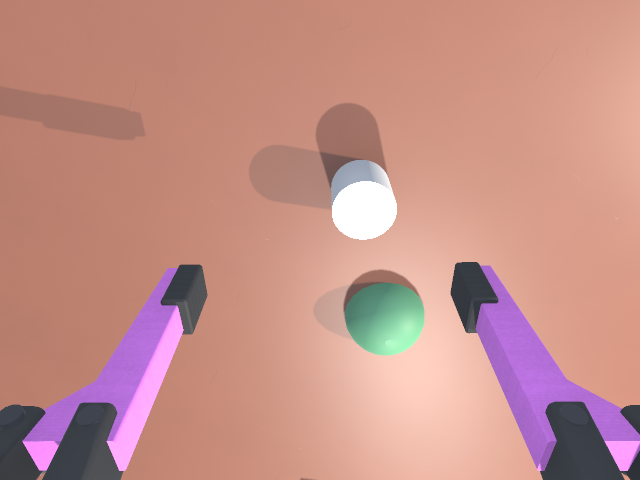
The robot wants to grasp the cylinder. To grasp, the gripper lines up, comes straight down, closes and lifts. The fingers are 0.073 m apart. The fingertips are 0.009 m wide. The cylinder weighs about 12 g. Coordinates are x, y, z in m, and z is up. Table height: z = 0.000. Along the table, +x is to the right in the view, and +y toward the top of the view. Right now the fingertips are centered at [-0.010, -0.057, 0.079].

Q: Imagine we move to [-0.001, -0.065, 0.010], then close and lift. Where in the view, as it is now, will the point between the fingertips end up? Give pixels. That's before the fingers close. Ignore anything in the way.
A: [347, 201]

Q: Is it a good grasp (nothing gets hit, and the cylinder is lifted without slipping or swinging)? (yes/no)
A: yes
